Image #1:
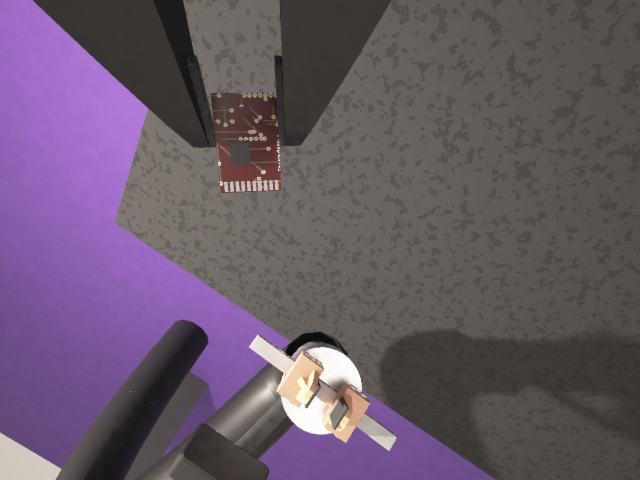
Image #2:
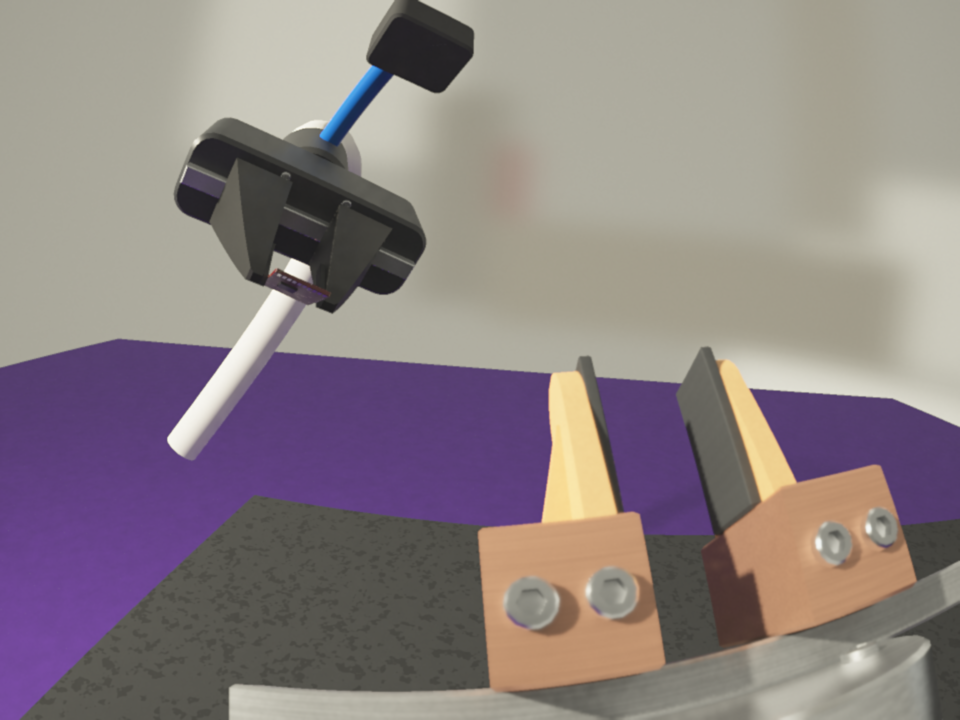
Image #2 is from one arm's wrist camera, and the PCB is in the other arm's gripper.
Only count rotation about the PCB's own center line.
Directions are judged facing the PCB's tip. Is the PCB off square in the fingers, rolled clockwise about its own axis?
yes
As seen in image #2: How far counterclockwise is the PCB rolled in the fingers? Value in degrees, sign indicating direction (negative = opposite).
-3
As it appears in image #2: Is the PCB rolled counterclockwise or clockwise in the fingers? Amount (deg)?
3° clockwise
